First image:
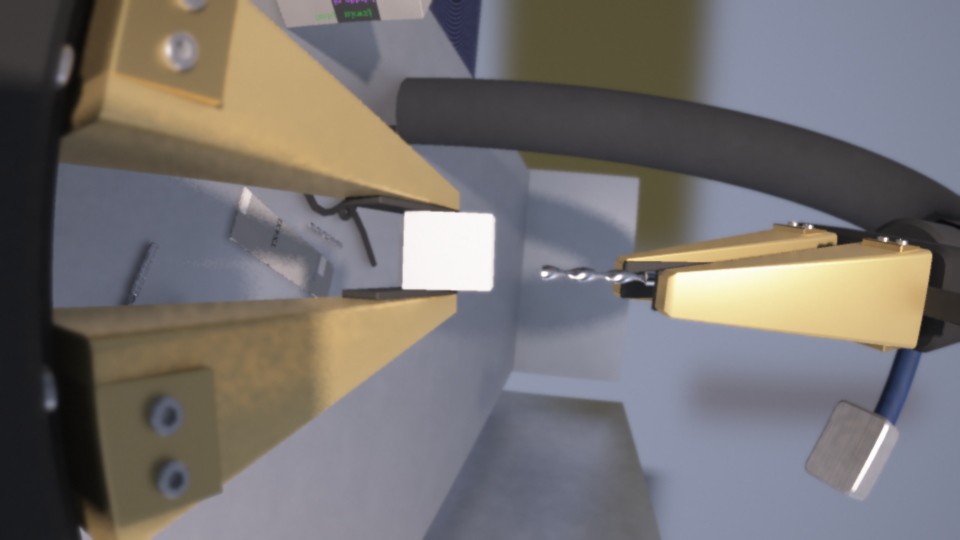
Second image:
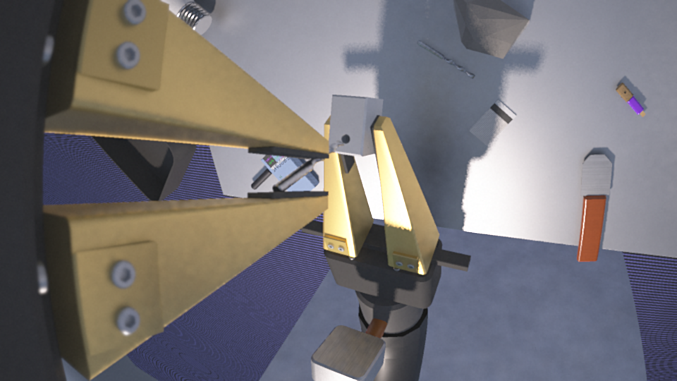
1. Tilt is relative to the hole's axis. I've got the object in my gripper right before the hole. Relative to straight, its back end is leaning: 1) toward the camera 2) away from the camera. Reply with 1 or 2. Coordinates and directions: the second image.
2
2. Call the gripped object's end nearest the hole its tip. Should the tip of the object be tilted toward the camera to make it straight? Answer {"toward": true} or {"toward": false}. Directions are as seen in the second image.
{"toward": false}
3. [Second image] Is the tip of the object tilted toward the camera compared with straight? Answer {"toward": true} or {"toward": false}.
{"toward": true}
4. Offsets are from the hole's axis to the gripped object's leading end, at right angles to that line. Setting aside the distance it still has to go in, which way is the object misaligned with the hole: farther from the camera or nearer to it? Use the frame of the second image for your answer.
Nearer
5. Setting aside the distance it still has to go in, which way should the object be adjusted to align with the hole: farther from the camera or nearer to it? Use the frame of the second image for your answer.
Farther
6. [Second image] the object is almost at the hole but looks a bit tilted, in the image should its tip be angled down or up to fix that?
its tip should be angled down.
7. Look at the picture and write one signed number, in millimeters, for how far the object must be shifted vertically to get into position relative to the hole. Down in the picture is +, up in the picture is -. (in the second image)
-1.6 mm
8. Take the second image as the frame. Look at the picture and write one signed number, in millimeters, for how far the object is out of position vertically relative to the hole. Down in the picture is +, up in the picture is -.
+1.6 mm
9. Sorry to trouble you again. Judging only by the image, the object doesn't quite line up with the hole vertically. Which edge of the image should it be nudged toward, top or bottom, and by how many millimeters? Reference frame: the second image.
Top, 1.6 mm
